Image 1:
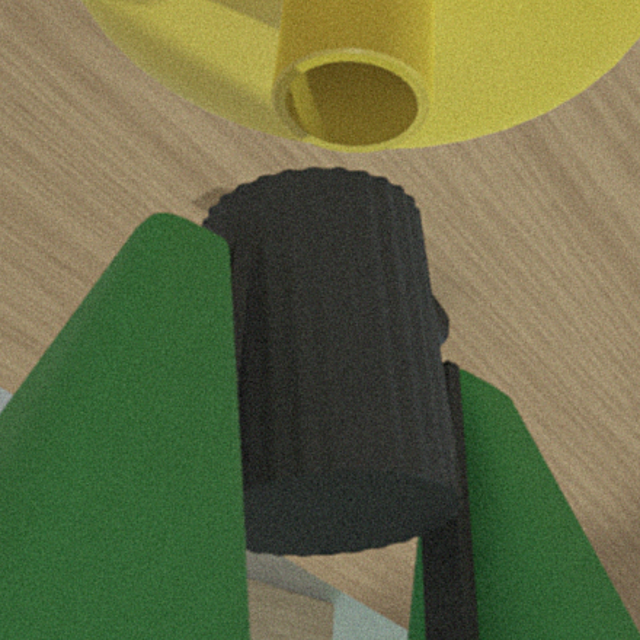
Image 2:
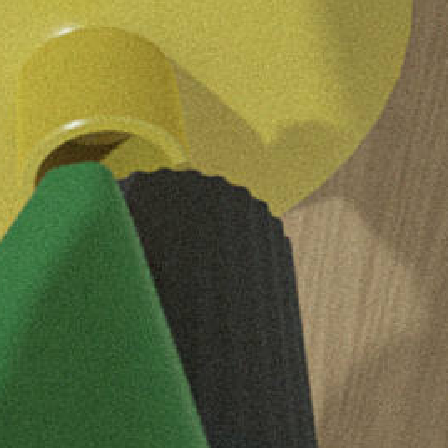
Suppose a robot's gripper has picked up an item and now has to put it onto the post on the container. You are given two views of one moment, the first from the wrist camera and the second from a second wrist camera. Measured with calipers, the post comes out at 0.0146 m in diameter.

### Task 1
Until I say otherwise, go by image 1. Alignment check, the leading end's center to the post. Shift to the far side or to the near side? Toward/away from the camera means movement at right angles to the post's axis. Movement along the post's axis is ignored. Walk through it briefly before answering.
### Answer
Image 1: leading end at (311, 228), post at (351, 105)
Image 2: leading end at (170, 267), post at (105, 184)
Let g be the gap along the axis, d the offset away from image 1's camera, and s the offset to the right in image 1
s ≈ -2.6 mm
In image 1 it looks 10.8 mm out along the axis: 0.77 g + 0.64 d + 0.01 s = 10.8
In image 2 it looks 6.7 mm out along the axis: 0.69 g - 0.56 d - 0.47 s = 6.7
Solving: g = 11.0 mm, d = 3.7 mm
Answer: Near side
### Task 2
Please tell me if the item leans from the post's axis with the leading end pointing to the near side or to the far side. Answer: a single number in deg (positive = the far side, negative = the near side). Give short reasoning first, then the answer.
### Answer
If it were straight, the item would be seen about 57° from end-on
It's seen about 59° from end-on
Its rear end leans 59 - 57 = 2° to the far side, so its leading end points to the near side
Answer: -2
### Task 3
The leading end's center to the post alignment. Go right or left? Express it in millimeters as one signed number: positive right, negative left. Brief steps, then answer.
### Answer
Leading end at (311, 228), post at (351, 105)
Gap along the axis ≈ 11.0 mm
Pushed straight on, it lands at (321, 128)
Its miss has a component of 28.4 px left
Scale that way ≈ 11.01 px/mm
Offset = 28.4 / 11.01 = 2.6 mm
Answer: +2.6
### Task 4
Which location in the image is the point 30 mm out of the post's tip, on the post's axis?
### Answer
(327, 424)
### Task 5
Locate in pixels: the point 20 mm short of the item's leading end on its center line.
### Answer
(329, 458)
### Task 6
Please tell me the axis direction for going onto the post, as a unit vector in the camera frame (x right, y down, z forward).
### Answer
[0.07, -0.76, 0.65]
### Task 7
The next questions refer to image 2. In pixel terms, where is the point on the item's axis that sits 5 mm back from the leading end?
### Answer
(170, 311)
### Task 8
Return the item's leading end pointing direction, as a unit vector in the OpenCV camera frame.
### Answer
[0.01, -0.53, 0.85]
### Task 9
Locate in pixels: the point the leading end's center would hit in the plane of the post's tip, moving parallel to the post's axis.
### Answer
(156, 169)
